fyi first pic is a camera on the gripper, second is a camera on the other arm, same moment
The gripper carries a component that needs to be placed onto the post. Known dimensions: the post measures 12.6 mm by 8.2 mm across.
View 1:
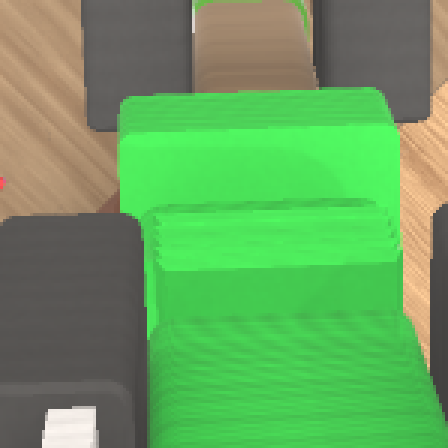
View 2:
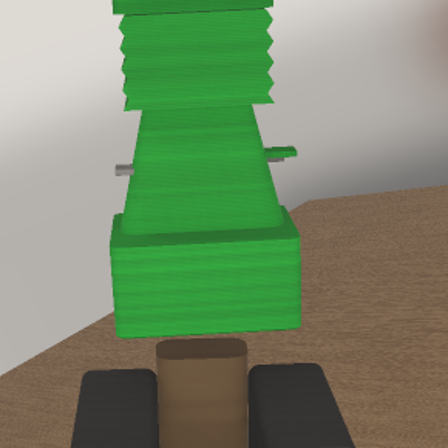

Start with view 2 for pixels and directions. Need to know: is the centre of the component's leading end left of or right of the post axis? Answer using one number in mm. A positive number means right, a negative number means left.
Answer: 1
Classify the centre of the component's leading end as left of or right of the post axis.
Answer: Right
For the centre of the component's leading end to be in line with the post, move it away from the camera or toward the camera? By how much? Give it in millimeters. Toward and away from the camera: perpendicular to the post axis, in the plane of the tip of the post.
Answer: Toward, 3 mm
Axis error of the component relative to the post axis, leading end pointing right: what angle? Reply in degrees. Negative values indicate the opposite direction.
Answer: 1
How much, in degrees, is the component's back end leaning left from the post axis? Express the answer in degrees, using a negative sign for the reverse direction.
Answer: 1
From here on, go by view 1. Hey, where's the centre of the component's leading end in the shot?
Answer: (254, 194)
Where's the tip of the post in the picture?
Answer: (261, 154)
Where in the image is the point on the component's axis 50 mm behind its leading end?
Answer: (292, 420)
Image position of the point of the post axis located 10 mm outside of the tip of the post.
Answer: (264, 187)
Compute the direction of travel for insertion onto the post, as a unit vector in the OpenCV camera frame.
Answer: [-0.05, -0.31, 0.95]
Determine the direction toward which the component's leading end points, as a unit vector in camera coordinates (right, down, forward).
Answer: [-0.07, -0.31, 0.95]
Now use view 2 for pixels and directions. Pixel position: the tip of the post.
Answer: (201, 348)
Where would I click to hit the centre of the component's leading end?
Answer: (205, 311)
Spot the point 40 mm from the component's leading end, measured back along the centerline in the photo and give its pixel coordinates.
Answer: (192, 5)
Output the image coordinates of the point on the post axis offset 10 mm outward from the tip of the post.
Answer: (200, 278)
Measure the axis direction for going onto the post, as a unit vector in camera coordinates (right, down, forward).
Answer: [0.02, 0.93, 0.36]
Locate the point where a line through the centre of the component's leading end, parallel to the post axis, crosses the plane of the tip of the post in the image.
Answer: (206, 342)
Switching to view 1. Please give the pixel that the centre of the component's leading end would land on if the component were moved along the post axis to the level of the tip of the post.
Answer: (253, 179)
